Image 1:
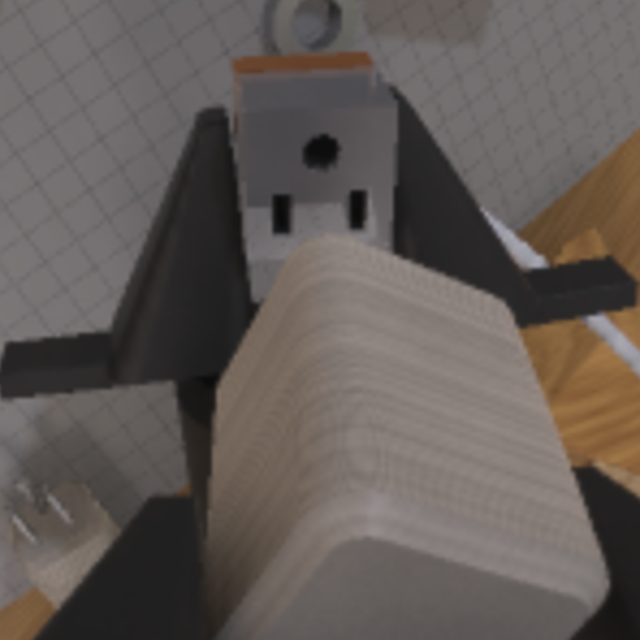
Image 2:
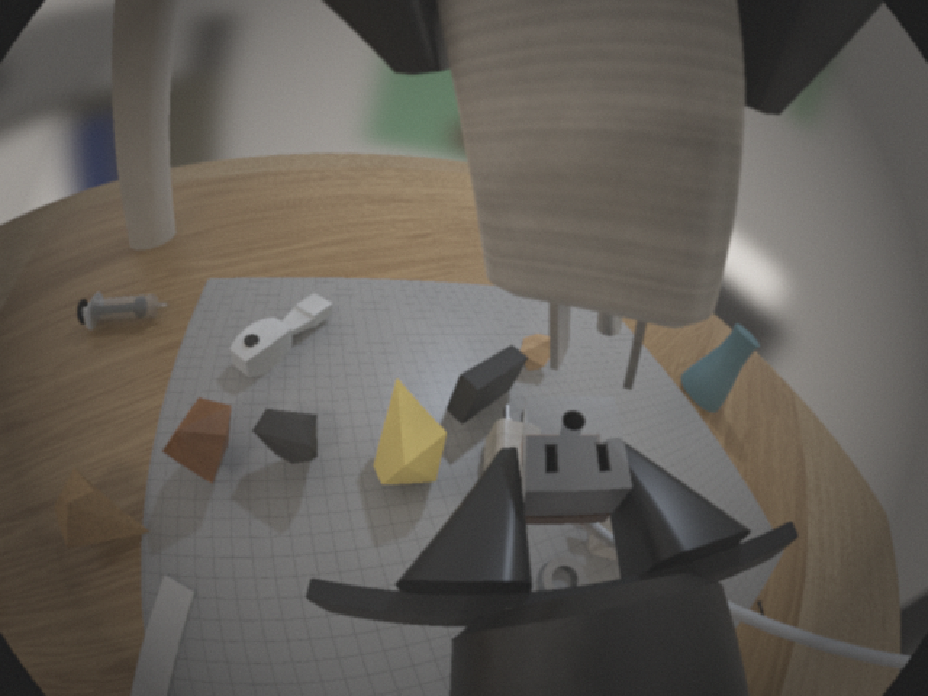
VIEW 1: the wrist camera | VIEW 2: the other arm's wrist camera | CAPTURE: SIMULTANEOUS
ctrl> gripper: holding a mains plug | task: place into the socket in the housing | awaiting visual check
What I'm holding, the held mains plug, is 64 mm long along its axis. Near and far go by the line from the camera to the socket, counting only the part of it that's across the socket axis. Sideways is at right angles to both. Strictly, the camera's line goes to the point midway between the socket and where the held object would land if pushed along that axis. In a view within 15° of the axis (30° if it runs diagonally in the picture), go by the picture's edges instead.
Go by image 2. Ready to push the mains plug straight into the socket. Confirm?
Not yet. Swing the mains plug's rear end 5° right, pivoting on its tip. Turn it 25° counterclockwise, as seen from its rear end. Then guide it straight in.
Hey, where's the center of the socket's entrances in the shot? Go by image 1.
(320,185)
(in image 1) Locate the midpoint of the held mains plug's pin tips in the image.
(351,287)
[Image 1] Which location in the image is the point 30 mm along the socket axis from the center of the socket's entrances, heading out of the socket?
(352,283)
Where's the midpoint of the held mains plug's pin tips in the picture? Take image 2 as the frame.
(601,349)
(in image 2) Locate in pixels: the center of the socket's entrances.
(576,439)
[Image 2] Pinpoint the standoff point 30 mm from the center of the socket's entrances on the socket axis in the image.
(601,350)
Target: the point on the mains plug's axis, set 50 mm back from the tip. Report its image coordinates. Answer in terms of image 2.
(600,31)
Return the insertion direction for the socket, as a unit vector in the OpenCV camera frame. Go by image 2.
[0.09, 0.73, 0.67]
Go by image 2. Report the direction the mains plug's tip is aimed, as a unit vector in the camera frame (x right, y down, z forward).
[0.17, 0.76, 0.63]
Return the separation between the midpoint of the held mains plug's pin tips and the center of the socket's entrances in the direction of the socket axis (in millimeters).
30.5 mm
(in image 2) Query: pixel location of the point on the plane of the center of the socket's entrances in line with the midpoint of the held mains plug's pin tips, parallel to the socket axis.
(575,440)
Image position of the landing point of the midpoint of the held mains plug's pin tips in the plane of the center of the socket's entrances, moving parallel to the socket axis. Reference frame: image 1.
(320,187)
